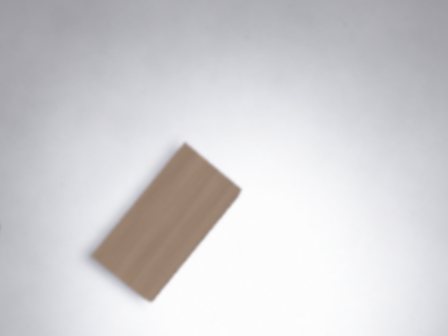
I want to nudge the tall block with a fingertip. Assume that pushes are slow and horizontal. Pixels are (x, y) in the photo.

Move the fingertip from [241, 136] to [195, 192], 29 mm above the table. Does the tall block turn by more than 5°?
No
